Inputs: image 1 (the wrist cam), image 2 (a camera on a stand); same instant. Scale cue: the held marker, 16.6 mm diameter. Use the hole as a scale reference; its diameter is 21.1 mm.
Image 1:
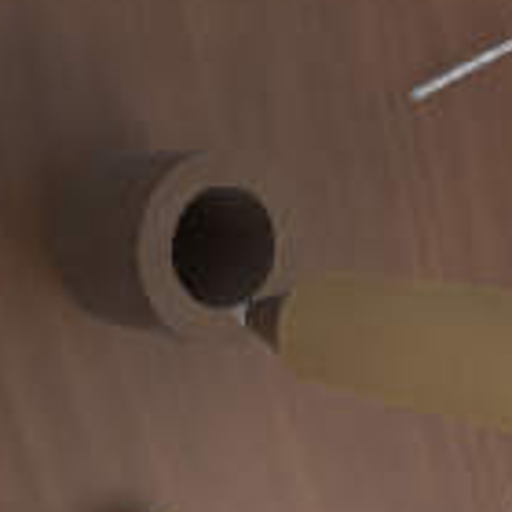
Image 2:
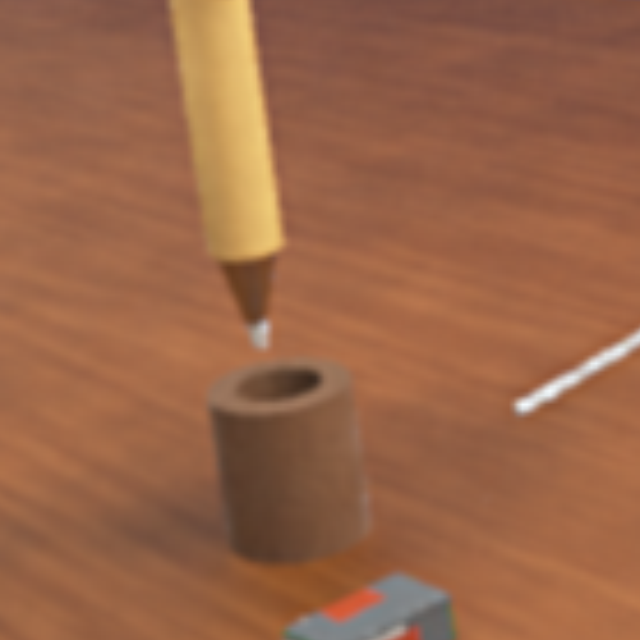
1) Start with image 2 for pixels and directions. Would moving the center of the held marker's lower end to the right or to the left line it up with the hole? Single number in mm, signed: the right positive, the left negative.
3
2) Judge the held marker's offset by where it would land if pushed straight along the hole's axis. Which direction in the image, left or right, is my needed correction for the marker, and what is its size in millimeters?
Right, 3 mm
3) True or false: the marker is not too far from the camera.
True
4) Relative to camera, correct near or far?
Far
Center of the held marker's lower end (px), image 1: [237, 312]
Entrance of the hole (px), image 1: [224, 247]
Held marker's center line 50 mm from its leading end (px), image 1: [444, 348]
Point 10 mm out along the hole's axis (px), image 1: [255, 250]
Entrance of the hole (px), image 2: [278, 384]
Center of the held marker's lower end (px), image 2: [259, 347]
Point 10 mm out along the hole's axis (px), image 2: [272, 344]
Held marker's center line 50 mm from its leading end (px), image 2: [229, 137]
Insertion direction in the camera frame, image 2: [0.12, 0.96, 0.26]
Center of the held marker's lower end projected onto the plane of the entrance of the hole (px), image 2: [268, 403]
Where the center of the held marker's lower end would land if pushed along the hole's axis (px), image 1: [195, 305]
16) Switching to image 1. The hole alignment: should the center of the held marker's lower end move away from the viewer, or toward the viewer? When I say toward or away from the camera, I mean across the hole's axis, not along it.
Away
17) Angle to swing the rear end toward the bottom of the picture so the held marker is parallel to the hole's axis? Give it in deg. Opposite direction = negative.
0
